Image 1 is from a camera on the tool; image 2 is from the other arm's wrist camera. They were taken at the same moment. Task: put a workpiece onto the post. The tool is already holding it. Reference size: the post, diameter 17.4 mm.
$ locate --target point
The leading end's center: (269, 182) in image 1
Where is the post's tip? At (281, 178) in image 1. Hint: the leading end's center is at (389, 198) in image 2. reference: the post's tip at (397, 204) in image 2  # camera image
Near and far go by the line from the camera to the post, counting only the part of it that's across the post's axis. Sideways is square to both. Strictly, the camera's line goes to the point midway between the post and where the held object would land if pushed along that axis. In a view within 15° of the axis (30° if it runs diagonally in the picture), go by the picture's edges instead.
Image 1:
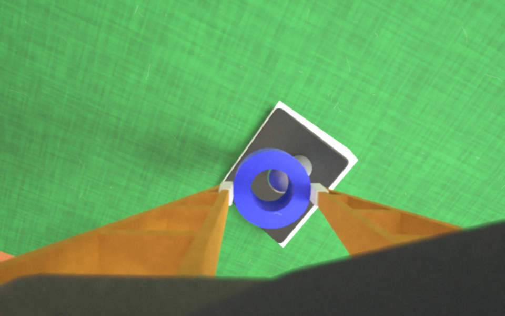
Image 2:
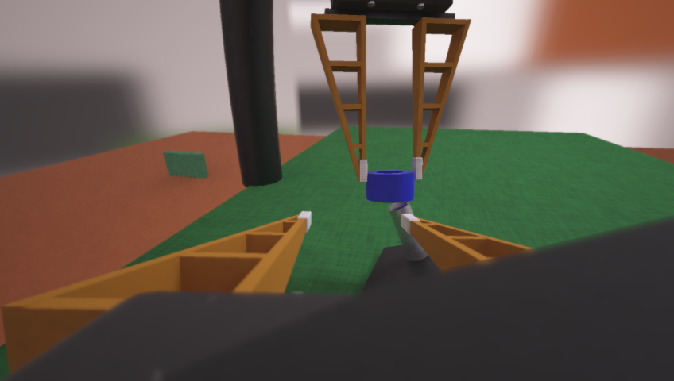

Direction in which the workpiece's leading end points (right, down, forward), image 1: [-0.01, -0.11, 0.99]
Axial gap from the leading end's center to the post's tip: 8 mm
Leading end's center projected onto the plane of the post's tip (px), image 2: (393, 207)
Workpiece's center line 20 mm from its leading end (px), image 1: (271, 190)
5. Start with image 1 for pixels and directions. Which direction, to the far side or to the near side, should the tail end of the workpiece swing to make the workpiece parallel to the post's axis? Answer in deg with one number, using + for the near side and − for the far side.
-18
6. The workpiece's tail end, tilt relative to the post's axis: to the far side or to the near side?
Near side
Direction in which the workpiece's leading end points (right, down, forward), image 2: [0.03, 0.99, 0.16]
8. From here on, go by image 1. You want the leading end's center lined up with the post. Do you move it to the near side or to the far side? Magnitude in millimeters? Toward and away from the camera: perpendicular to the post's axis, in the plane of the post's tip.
Near side, 5 mm
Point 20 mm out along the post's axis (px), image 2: (389, 181)
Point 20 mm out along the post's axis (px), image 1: (271, 184)
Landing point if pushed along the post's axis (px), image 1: (273, 179)
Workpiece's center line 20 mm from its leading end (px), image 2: (389, 172)
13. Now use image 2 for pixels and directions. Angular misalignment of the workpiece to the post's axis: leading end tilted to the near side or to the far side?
Near side
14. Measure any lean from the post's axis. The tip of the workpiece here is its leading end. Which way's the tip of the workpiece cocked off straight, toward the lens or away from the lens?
Toward
